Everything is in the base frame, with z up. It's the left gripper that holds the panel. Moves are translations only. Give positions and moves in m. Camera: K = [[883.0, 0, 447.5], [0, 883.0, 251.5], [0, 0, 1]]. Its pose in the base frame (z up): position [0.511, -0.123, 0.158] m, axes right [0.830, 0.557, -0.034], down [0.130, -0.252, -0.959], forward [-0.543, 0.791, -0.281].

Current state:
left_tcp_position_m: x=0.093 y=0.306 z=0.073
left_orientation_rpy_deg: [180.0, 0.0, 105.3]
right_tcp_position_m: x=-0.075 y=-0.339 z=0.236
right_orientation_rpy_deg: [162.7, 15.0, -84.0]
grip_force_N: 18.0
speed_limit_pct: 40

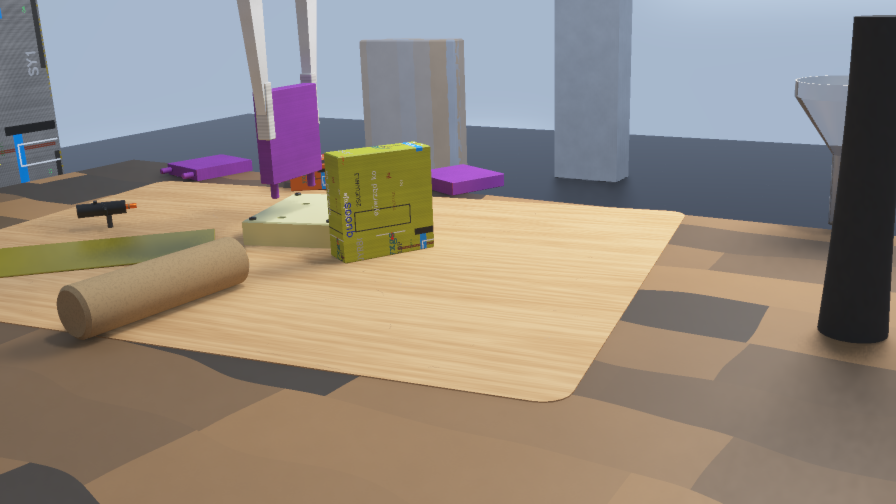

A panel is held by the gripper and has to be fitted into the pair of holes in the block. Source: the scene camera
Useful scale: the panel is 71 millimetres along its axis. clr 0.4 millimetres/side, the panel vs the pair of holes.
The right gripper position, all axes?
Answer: x=-0.075 y=-0.339 z=0.236

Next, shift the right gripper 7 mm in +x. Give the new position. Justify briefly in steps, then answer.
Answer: Now at x=-0.075 y=-0.339 z=0.236
Move by x=0.007 y=0.000 z=0.000
x: -0.075 + 0.007 = -0.068
y: -0.339 + 0.000 = -0.339
z: 0.236 + 0.000 = 0.236
So: x=-0.068 y=-0.339 z=0.236
